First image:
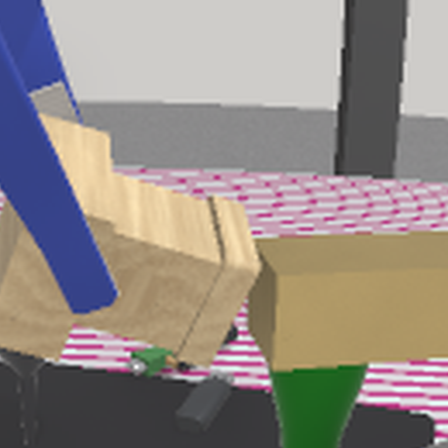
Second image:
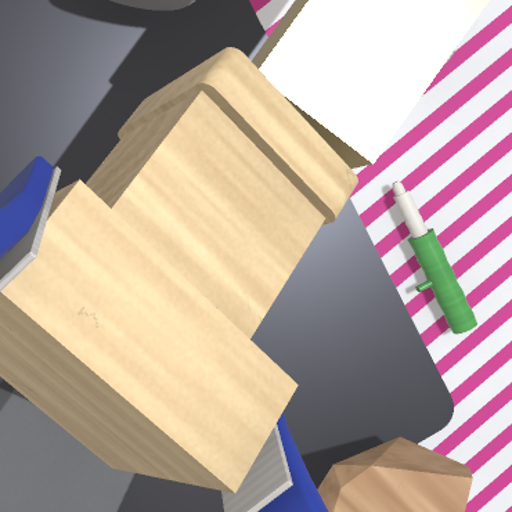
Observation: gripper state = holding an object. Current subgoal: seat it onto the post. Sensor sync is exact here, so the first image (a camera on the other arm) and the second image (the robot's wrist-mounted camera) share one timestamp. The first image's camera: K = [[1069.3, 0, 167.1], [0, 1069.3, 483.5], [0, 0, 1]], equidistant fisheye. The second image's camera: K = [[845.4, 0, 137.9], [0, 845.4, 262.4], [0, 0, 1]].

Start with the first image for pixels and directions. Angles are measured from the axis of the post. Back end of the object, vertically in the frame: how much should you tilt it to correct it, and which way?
19°, down
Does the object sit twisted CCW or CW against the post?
It sits twisted 12° CW.
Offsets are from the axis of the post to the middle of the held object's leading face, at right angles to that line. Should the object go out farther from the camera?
No
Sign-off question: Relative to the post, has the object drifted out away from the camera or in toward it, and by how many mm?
Out away from the camera, 4.7 mm
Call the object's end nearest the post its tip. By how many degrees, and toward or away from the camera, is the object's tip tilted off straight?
7 degrees, away from the camera.
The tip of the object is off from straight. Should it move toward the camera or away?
toward
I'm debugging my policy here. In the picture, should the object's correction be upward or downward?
Downward
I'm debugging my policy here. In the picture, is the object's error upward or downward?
Upward
